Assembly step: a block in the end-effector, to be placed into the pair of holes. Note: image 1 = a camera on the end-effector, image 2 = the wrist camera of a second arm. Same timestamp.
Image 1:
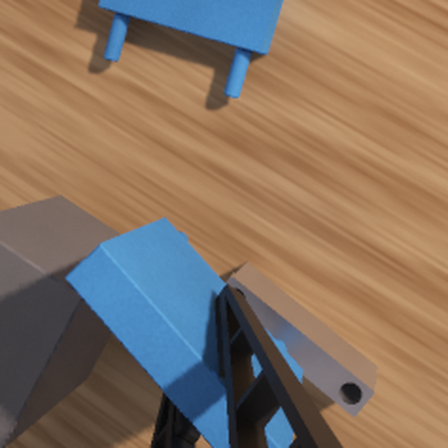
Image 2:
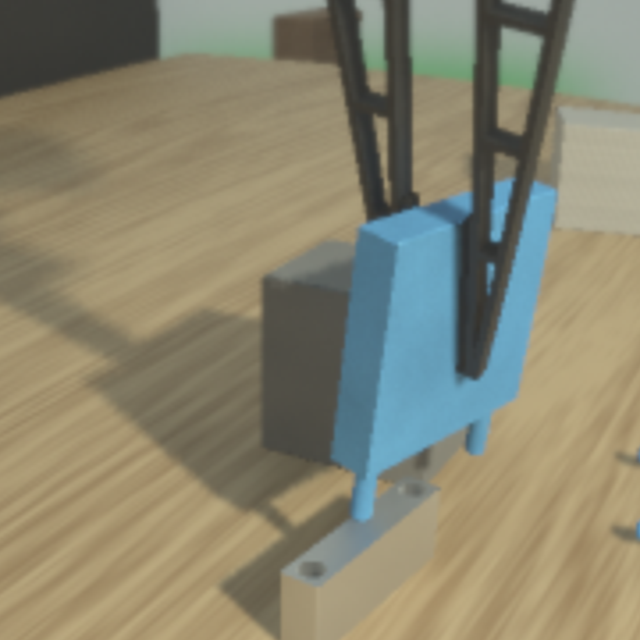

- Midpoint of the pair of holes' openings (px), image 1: (291, 345)
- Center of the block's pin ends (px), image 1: (228, 293)
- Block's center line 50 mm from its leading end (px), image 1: (189, 344)
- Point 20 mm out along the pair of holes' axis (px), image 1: (277, 373)
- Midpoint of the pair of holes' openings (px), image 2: (365, 527)
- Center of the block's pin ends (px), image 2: (420, 482)
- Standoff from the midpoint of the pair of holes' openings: 0.9 mm
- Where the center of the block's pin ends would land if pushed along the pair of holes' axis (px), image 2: (419, 485)
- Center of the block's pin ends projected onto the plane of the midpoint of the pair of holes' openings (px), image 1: (229, 292)
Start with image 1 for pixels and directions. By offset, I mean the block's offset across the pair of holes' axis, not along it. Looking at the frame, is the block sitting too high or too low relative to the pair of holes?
Too high
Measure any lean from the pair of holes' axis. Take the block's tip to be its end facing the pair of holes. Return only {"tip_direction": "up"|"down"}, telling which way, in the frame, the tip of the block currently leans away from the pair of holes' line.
{"tip_direction": "down"}
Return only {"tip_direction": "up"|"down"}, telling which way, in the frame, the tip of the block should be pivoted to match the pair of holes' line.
{"tip_direction": "up"}
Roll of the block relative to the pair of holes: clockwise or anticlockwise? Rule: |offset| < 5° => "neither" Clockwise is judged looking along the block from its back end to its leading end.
Clockwise
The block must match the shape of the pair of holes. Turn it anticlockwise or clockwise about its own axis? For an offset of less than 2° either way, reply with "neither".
Anticlockwise
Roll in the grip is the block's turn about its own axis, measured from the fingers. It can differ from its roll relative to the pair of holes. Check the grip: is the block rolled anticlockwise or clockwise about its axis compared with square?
Clockwise
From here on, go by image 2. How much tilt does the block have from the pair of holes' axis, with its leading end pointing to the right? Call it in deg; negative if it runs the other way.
-4
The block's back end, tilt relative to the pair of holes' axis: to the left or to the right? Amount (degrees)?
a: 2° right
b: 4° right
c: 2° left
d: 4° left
b
